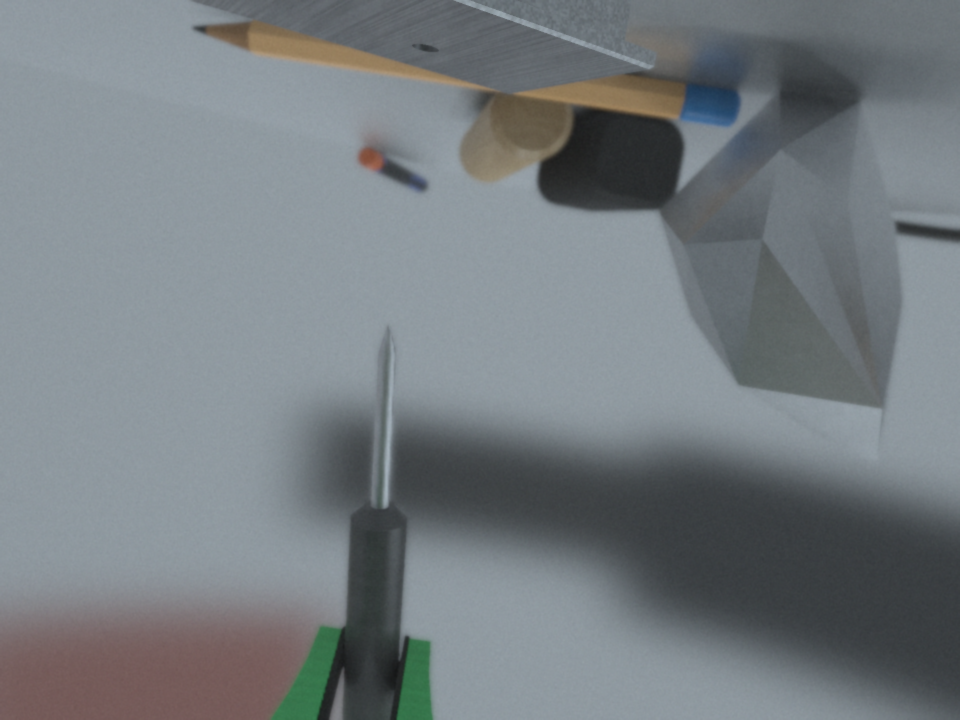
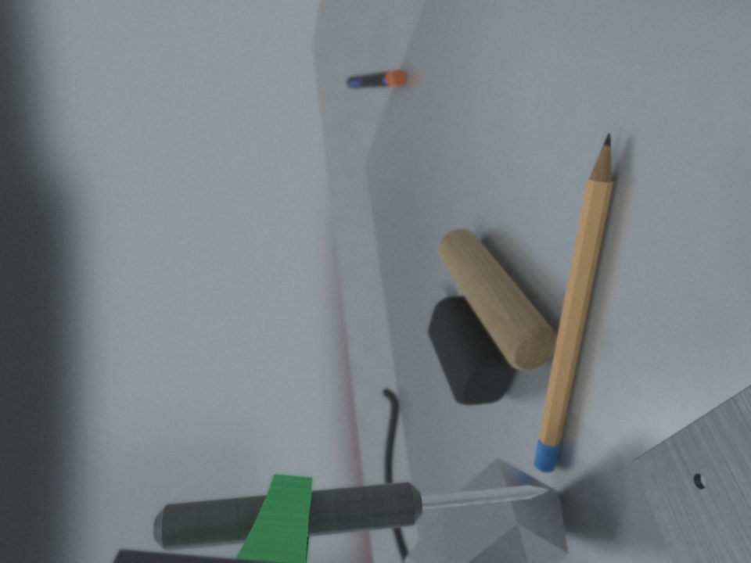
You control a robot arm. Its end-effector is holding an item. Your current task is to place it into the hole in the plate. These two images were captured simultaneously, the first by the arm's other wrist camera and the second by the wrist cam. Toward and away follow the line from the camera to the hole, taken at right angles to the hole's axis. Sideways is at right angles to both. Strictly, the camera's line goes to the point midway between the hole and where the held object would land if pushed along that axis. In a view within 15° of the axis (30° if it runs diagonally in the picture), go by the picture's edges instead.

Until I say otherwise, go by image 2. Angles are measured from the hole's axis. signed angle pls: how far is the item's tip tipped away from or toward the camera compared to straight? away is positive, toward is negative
-8°

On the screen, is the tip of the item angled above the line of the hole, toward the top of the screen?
No

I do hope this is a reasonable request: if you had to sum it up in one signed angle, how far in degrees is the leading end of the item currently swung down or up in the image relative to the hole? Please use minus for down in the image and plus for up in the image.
-2°

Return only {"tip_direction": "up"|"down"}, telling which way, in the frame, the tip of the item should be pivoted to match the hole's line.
{"tip_direction": "up"}

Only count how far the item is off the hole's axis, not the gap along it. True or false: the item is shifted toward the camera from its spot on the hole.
False

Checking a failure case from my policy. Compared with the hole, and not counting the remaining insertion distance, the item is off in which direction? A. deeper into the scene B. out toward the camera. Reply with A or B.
A

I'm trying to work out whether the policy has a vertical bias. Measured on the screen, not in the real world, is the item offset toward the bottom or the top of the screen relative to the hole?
Top

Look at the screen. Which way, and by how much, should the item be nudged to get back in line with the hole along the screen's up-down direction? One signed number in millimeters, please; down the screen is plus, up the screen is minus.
+2.6 mm
